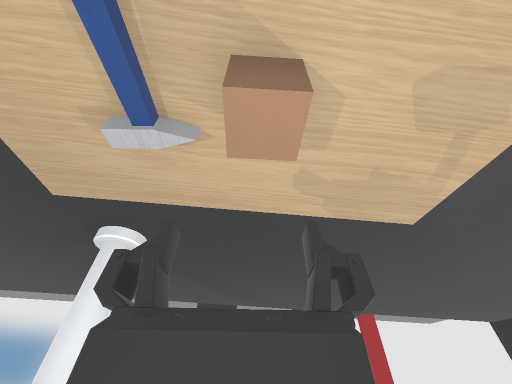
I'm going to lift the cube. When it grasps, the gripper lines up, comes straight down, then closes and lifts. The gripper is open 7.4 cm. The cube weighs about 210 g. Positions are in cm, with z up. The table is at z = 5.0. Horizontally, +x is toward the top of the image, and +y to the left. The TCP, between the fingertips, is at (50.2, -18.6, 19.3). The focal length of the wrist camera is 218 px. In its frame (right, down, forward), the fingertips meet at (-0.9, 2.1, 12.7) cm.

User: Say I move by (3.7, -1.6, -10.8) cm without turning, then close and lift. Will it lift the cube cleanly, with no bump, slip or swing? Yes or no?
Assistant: Yes

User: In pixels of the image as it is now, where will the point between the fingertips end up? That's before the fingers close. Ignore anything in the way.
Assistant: (267, 83)

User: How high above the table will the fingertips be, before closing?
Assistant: 3.5 cm

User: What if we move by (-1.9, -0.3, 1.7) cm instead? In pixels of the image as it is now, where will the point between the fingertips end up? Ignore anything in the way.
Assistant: (245, 270)

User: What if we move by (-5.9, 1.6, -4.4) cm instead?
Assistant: (230, 220)

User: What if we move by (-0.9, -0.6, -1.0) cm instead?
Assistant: (251, 222)

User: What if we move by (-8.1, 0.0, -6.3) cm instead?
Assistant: (248, 217)
